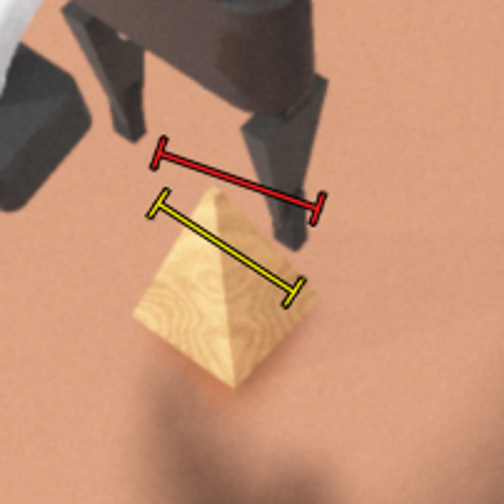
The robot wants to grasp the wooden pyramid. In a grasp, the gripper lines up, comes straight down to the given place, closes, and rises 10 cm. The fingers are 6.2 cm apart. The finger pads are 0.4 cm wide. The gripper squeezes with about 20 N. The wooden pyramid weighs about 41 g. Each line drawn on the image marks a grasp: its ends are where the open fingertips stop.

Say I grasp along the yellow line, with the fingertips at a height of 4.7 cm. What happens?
It's held firmly, and lifts cleanly.
